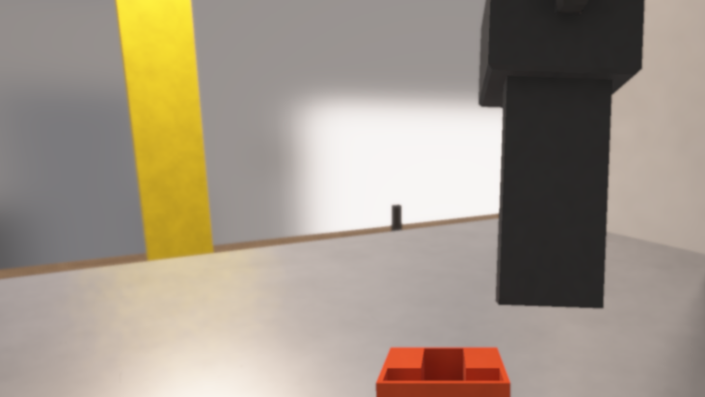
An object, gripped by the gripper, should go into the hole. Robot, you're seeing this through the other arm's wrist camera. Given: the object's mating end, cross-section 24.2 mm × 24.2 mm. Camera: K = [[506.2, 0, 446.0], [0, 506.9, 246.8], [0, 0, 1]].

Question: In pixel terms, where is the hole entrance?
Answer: (443, 362)
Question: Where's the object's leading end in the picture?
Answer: (541, 300)
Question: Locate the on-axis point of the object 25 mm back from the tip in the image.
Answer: (544, 202)
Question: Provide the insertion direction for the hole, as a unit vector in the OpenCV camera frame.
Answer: [0.00, 1.00, 0.07]
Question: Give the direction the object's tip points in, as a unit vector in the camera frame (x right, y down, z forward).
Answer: [-0.04, 1.00, 0.01]
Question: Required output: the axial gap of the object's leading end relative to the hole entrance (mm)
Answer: 13
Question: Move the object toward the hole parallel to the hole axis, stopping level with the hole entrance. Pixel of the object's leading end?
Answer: (540, 349)
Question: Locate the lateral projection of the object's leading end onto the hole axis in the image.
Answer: (443, 309)
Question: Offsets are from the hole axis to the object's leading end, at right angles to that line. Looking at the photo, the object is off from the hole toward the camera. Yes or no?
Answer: No
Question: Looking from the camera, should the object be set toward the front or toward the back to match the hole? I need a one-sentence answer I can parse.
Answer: It should be set toward the front.
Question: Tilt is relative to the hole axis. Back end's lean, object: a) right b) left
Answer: a
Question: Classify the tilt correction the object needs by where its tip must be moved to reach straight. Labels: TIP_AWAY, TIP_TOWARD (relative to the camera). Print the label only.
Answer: TIP_AWAY
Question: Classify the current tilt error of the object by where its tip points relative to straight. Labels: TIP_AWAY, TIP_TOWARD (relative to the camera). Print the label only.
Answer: TIP_TOWARD
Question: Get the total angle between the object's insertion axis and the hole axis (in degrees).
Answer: 4
